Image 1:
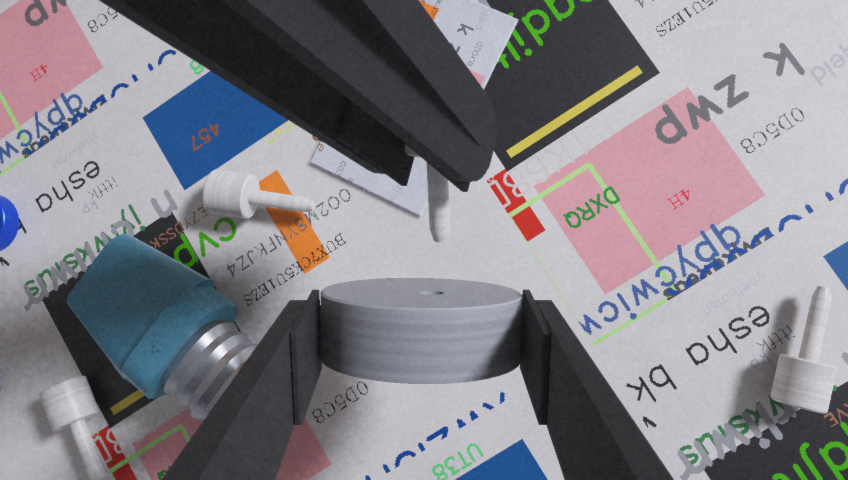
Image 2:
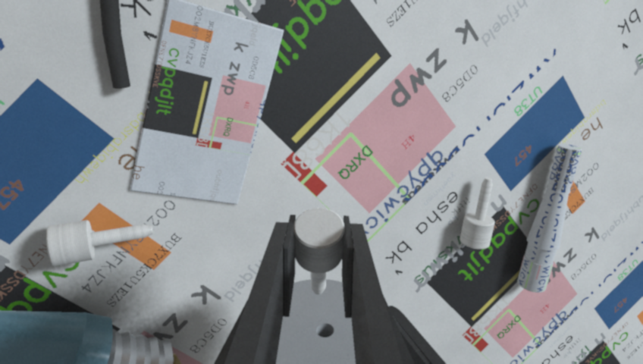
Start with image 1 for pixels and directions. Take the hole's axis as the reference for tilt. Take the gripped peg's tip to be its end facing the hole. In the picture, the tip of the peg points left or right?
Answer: right
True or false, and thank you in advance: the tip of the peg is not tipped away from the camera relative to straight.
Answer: False
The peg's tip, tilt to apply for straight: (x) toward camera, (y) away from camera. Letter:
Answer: x
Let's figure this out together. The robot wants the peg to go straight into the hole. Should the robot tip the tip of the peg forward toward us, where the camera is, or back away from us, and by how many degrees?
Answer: Forward toward us, 14 degrees.
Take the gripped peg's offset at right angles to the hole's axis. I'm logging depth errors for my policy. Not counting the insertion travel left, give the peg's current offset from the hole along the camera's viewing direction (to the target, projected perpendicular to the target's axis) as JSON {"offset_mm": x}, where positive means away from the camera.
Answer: {"offset_mm": 7.2}
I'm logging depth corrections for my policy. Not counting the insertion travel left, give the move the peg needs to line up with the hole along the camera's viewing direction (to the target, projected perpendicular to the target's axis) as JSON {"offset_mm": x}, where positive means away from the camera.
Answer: {"offset_mm": -7.2}
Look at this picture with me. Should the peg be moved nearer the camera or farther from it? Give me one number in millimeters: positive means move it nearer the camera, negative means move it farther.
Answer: +7.2 mm
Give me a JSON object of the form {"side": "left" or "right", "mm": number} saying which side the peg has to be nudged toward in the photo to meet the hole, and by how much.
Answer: {"side": "left", "mm": 1.9}
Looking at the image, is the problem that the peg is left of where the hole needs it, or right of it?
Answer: It's right of it.
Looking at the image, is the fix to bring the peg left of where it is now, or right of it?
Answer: The fix is to bring it left.
